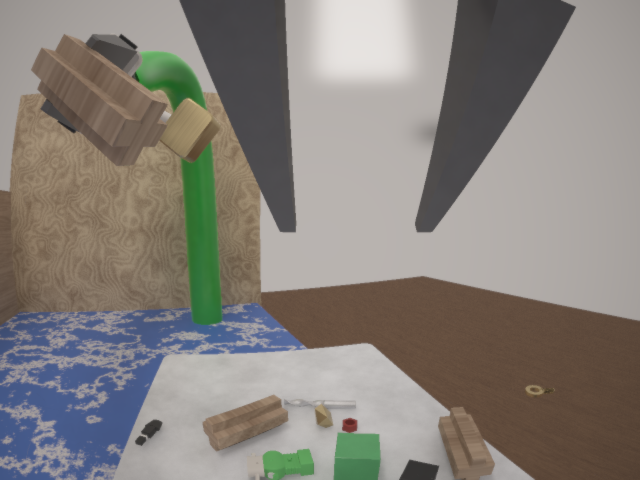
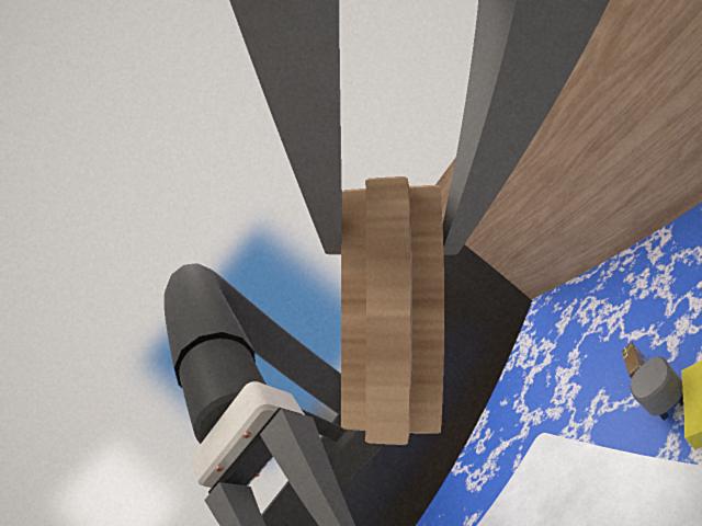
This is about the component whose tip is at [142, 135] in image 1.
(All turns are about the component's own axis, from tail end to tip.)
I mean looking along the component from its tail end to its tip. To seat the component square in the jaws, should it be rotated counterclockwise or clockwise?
Counterclockwise
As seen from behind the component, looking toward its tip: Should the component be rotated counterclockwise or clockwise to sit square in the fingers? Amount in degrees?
Counterclockwise, 13°
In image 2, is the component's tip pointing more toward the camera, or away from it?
Away
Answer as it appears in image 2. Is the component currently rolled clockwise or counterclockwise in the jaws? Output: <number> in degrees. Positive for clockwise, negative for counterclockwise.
13
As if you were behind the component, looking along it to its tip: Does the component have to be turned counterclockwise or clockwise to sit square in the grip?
Counterclockwise
